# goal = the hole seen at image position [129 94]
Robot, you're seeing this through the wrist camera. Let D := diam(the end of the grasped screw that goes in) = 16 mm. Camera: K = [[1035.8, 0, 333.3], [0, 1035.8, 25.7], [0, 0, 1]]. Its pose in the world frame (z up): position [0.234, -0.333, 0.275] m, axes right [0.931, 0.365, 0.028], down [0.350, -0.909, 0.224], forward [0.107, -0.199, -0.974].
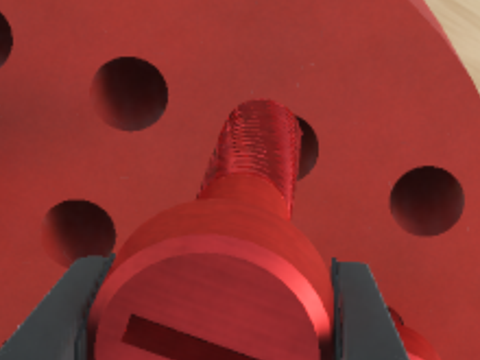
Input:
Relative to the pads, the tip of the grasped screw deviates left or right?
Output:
Right

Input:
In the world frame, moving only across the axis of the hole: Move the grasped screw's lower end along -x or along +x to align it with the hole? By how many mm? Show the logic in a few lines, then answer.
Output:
Move right ≈ -28.8 mm, along [1.00, 0.03, 0.00]
Move to the far side ≈ 8.9 mm, along [0.03, -1.00, 0.00]
x: -28.8 × 1.0 + 8.9 × 0.03 = -28.5 mm
Answer: -x, 28.5 mm

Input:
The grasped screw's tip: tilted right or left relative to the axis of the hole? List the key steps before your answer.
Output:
Tip at (262, 135)
50 mm back along its center line: (235, 243)
If it were straight, that would be at (248, 243)
The difference has a component of 12.8 px left
At about 6.61 px/mm, that's 12.8 / 6.61 = 1.9 mm
Its back end leans asin(1.9 / 50) = 2° that way, so its tip points right
Answer: Right

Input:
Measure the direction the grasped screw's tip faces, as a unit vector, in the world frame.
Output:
[0.04, 0.01, -1.00]

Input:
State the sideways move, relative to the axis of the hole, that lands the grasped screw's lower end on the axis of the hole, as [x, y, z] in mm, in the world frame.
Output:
[-28.5, -9.7, 0.0]

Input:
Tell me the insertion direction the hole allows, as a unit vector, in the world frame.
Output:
[0.00, 0.00, -1.00]
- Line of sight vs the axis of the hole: 19°
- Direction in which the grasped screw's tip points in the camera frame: [0.01, -0.22, 0.97]
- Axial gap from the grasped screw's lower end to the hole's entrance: 24.3 mm
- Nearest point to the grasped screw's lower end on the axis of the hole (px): (108, 129)
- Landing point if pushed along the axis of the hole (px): (266, 99)
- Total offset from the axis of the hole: 30.1 mm
